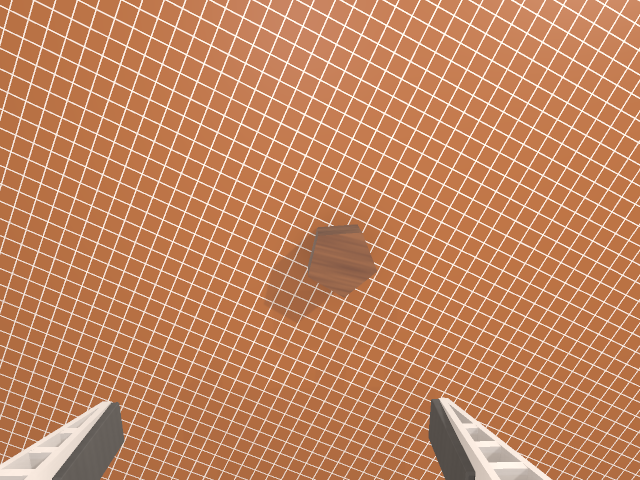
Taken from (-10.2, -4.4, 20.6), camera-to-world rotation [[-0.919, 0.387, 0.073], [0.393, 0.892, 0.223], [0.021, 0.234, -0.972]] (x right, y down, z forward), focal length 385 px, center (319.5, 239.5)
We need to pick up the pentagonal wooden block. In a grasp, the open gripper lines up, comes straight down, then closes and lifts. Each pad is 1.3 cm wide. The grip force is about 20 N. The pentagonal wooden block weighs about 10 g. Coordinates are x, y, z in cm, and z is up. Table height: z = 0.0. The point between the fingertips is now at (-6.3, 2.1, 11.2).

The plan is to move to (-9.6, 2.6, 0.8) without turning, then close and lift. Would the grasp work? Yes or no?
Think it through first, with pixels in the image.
Open fingertips: (271, 274) and (431, 273)
Their height above the table: 0.8 cm
Way in: clear.
The fingers overlap it by 1.4 cm from their tips.
Width at the pads: 3.3 cm
Once gripped, the pads press on it about 20° from head-on.
Weight: about 10 g
Center of mass: (340, 257), 1.0 cm horizontally from the middle of where it's gripped
The pads can hold that.
Answer: Yes

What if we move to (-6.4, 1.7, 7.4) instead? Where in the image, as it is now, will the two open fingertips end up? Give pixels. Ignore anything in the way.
(166, 344) and (397, 342)

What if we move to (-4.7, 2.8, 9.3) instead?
(117, 415) and (376, 412)
